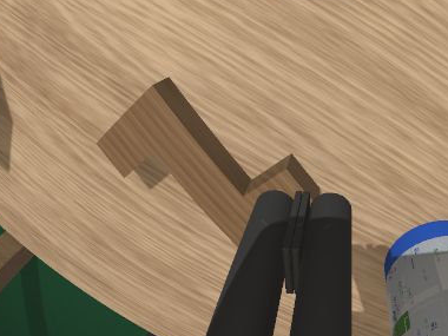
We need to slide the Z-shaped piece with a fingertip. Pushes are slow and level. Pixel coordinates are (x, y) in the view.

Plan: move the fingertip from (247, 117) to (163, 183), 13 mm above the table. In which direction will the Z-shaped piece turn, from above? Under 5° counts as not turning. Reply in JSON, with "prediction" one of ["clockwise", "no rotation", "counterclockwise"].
{"prediction": "counterclockwise"}

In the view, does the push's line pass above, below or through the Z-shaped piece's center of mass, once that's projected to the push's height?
Above it

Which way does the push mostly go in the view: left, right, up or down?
left
